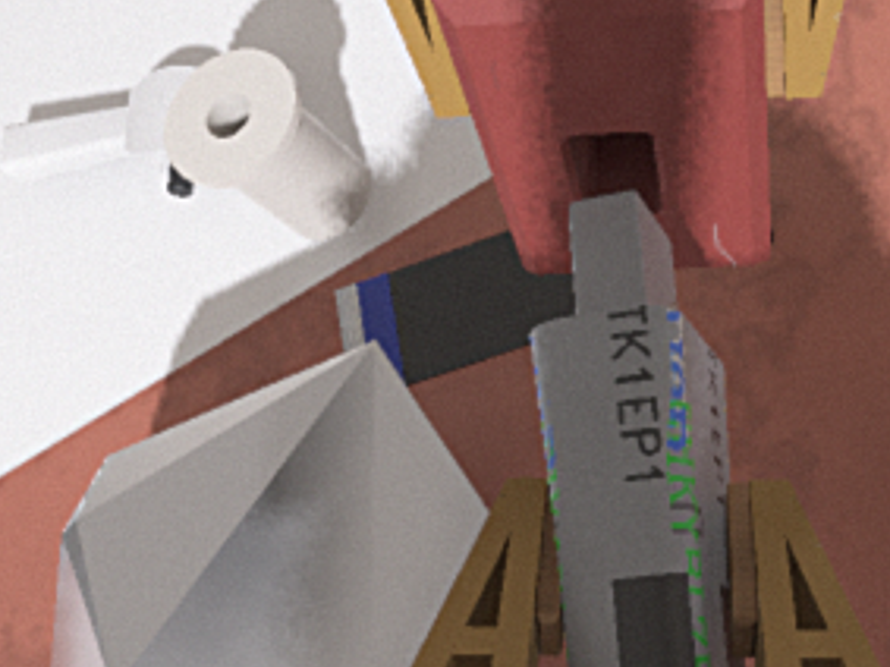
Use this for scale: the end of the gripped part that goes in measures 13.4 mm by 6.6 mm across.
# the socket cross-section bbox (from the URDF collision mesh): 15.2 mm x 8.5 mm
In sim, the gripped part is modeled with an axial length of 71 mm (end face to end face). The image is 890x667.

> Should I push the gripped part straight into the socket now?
No. Swing the gripped part's tail end 6 degrees to the left and 9 degrees nearer to the camera, pivoting on its leading end. Twist it 10 degrees clockwise, as seen from its tail end. Shift the gripped part 6 mm further from the camera. Then push it straight in.

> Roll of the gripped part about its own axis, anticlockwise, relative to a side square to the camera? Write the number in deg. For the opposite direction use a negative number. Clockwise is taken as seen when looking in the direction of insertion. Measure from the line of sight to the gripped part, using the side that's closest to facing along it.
14

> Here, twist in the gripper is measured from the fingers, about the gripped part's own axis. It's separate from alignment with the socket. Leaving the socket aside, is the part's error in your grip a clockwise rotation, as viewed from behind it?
No

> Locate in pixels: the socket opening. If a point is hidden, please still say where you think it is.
[617, 181]

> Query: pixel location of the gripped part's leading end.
[621, 221]

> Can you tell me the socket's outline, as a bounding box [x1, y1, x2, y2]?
[565, 135, 664, 223]

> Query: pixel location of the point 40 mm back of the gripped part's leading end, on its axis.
[659, 648]

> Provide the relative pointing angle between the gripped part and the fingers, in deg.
34 degrees

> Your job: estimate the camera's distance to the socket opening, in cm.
13.6 cm

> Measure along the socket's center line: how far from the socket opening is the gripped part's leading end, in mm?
9 mm

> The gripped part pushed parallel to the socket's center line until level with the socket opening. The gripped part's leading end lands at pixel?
[622, 145]

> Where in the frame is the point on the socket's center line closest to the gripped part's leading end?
[615, 255]
